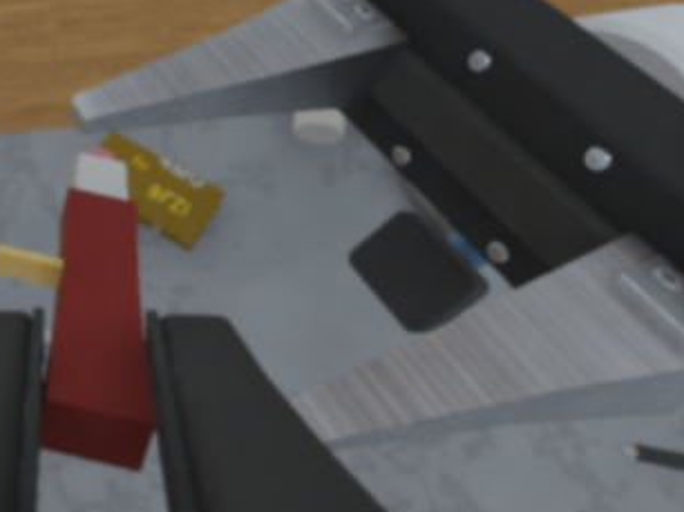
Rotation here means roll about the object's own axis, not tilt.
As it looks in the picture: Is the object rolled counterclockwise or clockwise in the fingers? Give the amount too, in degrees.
Clockwise, 12°
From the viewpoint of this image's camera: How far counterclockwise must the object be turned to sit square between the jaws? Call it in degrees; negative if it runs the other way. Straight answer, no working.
12
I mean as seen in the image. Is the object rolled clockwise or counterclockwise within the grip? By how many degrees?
Clockwise, 12°
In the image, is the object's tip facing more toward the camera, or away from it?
Away
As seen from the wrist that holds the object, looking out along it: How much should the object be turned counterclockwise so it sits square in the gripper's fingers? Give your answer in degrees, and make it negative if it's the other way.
12
